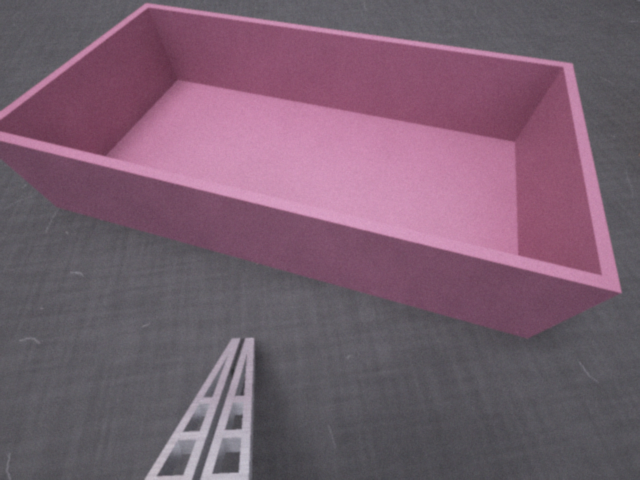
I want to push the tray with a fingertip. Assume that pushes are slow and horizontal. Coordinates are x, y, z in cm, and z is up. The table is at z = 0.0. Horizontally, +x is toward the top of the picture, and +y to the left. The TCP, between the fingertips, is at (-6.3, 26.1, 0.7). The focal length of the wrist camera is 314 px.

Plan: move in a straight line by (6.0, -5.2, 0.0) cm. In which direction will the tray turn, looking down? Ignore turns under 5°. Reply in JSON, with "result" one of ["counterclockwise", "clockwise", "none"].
{"result": "counterclockwise"}

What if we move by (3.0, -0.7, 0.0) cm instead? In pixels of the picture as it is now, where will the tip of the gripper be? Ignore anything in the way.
(269, 267)

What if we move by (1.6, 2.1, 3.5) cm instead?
(154, 256)

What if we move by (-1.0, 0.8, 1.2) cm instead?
(205, 367)
